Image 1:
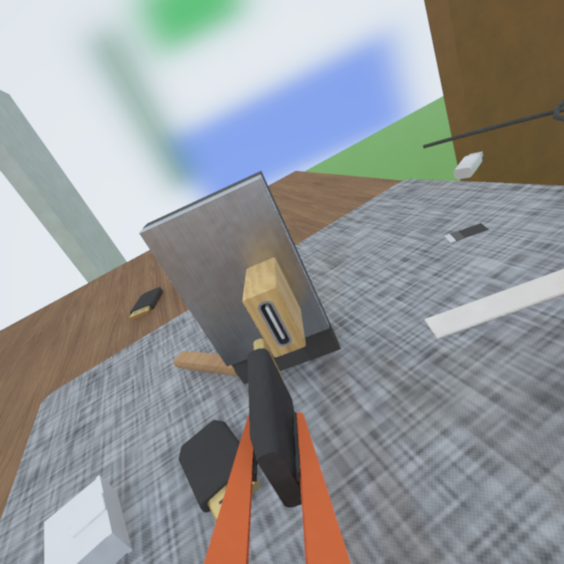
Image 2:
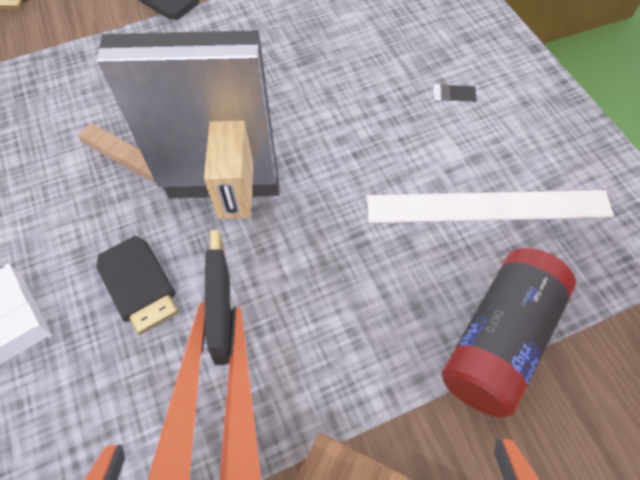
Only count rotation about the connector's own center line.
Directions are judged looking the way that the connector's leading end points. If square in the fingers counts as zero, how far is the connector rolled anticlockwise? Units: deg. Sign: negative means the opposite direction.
21
